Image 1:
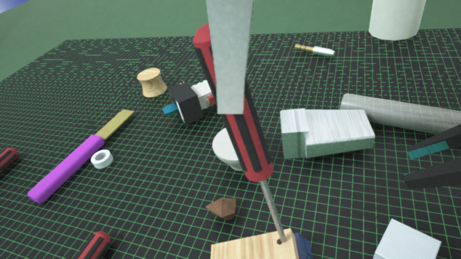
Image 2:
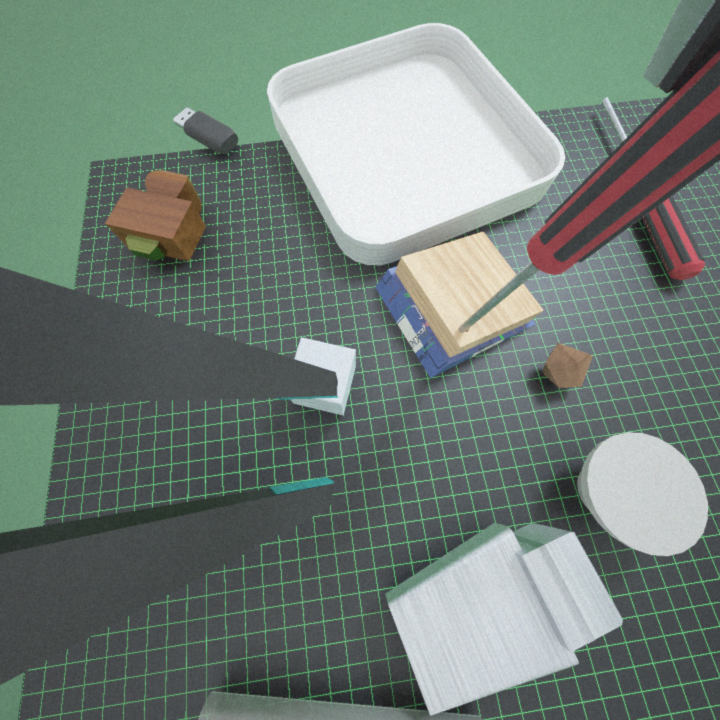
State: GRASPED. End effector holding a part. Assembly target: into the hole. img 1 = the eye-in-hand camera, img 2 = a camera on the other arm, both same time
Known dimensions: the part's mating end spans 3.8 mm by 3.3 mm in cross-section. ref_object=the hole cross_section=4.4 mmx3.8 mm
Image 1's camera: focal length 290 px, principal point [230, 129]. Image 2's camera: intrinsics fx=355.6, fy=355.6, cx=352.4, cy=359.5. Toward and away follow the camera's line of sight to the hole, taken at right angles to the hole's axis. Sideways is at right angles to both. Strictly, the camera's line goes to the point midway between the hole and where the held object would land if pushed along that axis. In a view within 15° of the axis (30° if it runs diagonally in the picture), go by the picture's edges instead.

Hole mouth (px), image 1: [279, 241]
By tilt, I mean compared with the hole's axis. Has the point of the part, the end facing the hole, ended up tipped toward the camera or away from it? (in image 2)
Away from it
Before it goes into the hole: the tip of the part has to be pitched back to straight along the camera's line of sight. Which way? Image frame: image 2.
Toward the lens
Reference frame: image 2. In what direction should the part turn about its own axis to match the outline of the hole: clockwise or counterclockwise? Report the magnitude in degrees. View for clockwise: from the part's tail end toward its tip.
Can't tell exactly from this view: somewhere between 20 degrees clockwise and 17 degrees counterclockwise. A closer look or another angle would help.
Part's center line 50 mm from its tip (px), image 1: [264, 186]
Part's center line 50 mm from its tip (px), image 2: [525, 273]
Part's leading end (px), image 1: [283, 240]
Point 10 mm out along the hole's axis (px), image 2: [475, 317]
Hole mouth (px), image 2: [465, 328]
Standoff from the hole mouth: 1 mm
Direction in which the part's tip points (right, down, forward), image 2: [-0.15, 0.30, 0.94]
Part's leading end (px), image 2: [461, 329]
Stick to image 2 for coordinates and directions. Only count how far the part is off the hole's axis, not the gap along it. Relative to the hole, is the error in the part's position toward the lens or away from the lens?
Toward the lens
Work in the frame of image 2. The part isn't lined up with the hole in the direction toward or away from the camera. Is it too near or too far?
Too near
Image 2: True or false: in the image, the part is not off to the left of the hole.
False
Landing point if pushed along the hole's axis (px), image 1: [284, 240]
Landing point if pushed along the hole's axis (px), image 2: [460, 330]
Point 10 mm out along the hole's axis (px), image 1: [275, 233]
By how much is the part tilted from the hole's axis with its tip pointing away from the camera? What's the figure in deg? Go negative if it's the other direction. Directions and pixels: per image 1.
-3
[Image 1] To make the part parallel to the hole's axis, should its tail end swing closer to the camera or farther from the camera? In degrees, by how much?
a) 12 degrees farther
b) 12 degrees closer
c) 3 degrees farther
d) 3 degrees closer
d
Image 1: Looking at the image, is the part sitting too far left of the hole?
No
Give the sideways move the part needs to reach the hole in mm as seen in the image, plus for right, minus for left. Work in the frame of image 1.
-3 mm
